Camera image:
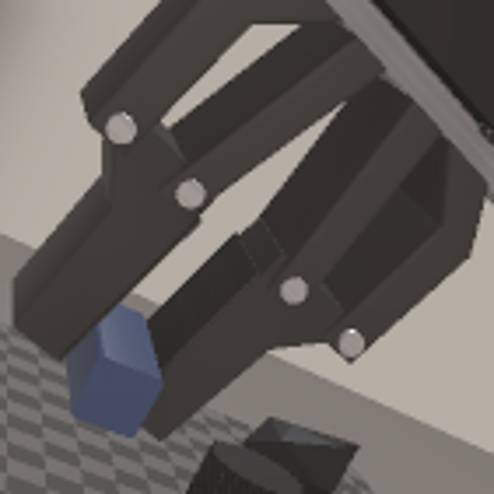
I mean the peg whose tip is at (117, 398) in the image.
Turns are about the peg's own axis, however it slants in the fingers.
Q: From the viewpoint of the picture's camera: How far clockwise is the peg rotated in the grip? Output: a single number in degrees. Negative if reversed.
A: -17
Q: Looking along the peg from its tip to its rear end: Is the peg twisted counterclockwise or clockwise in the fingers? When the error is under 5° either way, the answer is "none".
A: counterclockwise
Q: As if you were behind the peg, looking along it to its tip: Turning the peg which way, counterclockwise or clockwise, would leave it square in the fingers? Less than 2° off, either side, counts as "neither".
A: counterclockwise
